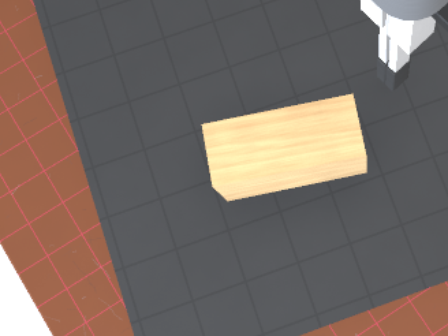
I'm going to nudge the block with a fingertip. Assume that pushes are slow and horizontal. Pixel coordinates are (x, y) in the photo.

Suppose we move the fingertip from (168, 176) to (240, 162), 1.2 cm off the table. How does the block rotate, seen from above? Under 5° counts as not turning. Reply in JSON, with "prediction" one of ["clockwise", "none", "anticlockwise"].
{"prediction": "none"}

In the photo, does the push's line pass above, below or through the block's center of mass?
Through it

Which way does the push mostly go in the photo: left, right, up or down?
right
